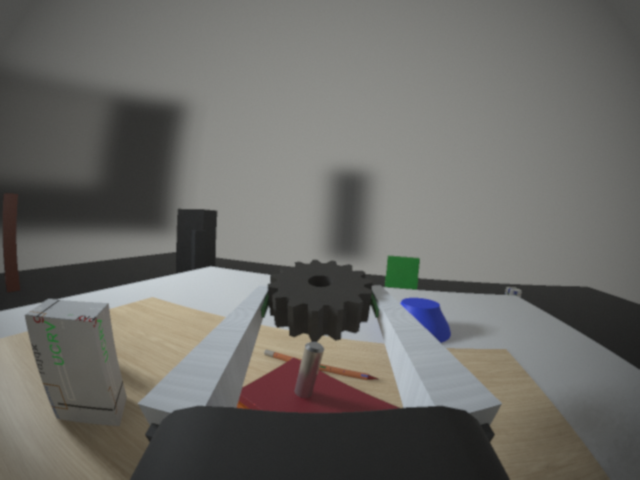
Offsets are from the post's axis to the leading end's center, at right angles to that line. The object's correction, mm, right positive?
3 mm
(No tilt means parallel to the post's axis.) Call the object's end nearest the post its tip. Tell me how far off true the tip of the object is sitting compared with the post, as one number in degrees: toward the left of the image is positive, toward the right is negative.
-9°
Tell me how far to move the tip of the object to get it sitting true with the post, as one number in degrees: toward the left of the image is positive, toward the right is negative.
9°
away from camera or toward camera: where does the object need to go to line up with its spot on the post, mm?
away from camera, 11 mm
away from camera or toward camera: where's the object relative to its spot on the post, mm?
toward camera, 11 mm
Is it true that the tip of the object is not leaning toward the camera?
Yes
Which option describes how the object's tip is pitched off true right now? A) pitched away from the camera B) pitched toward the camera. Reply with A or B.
A
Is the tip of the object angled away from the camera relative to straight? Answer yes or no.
yes
